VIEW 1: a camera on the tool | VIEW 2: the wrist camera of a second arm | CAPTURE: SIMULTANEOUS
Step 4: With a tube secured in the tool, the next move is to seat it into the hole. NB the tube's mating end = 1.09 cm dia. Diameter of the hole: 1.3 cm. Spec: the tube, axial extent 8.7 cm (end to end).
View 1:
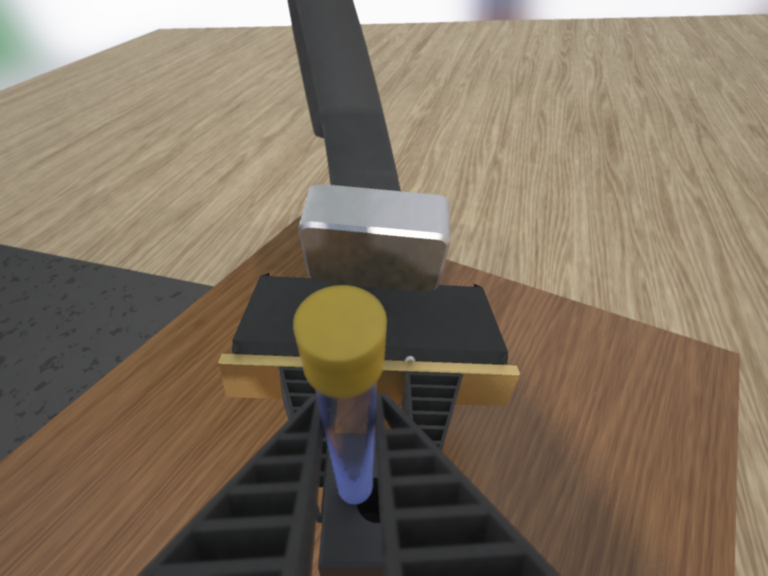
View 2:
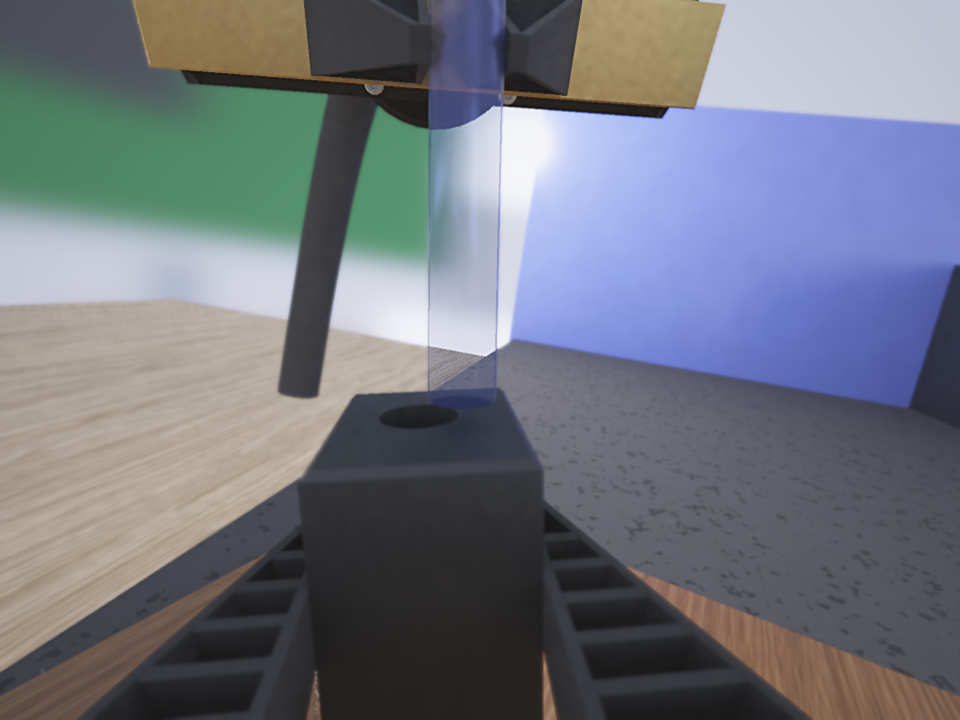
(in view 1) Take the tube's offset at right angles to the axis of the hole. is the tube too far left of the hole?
yes
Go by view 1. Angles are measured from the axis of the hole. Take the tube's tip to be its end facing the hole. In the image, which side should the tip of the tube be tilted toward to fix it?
Left
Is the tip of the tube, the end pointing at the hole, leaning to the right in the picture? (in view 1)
Yes
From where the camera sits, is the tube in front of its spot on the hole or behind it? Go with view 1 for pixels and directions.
behind
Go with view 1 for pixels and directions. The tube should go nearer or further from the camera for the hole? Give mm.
Nearer, 2.2 mm.
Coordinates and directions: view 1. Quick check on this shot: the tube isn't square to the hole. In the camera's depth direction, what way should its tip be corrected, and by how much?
Toward the camera, 4°
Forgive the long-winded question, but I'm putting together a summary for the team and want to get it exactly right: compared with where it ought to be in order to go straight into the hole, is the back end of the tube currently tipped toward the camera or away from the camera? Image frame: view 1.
Toward
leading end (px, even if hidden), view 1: (355, 485)
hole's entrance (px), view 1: (376, 499)
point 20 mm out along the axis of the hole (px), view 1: (381, 476)
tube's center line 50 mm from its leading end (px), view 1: (349, 422)
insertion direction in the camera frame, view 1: [-0.08, 0.70, 0.71]
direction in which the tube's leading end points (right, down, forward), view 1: [-0.03, 0.65, 0.76]
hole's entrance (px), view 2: (418, 415)
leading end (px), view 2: (461, 401)
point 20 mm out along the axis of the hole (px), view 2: (412, 293)
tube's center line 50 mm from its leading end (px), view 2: (466, 64)
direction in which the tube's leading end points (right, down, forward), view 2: [-0.02, 0.99, 0.13]
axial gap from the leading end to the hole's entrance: 2.9 mm
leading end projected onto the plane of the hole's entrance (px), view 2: (462, 419)
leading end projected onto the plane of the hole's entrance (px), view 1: (354, 488)
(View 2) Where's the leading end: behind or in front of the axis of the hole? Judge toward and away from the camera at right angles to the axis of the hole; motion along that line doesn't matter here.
in front
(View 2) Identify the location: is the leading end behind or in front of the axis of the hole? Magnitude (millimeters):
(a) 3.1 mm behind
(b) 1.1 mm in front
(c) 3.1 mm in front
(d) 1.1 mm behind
c
